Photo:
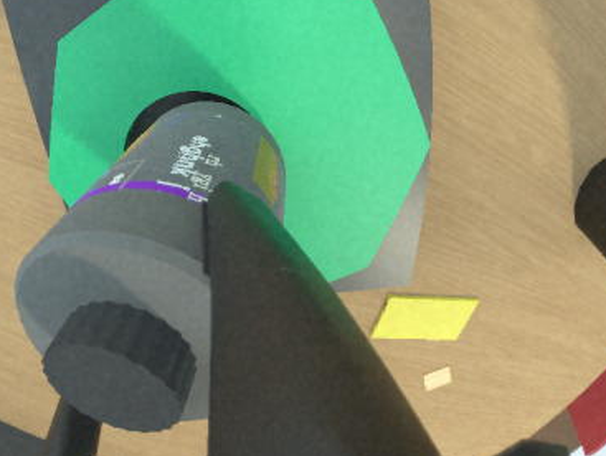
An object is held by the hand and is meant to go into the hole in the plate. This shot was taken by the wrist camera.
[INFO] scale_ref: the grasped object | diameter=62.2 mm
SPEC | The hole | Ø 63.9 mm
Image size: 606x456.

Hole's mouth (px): [195, 164]
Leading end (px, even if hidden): [210, 173]
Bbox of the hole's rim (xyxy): [123, 90, 271, 227]
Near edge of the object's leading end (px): [227, 108]
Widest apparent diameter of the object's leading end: 140 px
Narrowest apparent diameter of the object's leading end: 124 px
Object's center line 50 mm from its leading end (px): [179, 242]
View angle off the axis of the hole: 25.4°
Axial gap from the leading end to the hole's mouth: 4.7 mm
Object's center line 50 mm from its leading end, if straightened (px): [194, 244]
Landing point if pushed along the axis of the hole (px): [211, 168]
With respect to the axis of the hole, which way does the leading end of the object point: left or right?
Right
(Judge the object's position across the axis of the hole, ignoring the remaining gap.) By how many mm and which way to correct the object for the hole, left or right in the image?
6.8 mm left
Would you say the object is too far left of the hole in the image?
No
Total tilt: 5.2°
